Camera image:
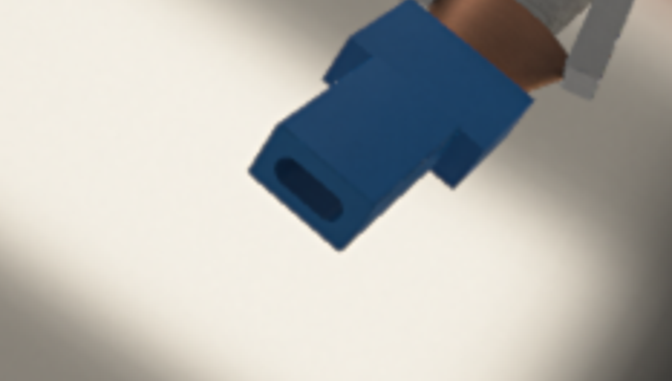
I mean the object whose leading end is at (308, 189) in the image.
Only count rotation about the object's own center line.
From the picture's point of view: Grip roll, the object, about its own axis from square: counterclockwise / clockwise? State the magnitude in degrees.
Clockwise, 14 deg
